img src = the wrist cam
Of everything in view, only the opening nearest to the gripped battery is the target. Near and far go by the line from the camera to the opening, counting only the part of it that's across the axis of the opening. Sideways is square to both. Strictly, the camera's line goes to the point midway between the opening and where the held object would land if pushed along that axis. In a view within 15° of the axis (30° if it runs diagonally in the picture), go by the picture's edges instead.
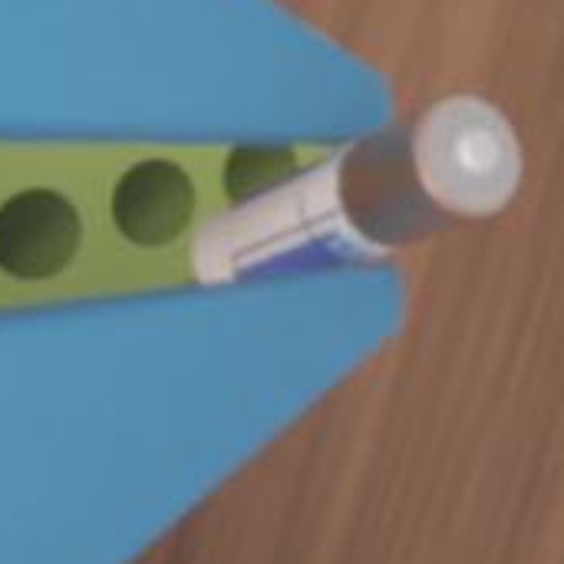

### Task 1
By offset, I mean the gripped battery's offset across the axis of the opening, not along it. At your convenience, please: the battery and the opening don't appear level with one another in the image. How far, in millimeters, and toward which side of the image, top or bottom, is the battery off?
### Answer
Toward the bottom, 2 mm
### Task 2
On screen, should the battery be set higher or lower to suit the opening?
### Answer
higher
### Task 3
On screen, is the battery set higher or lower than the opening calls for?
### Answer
lower
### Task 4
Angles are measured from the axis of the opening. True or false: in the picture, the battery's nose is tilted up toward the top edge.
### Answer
False
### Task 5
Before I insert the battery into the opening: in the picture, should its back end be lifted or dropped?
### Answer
Dropped
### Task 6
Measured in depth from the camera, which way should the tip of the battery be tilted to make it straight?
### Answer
Toward the camera
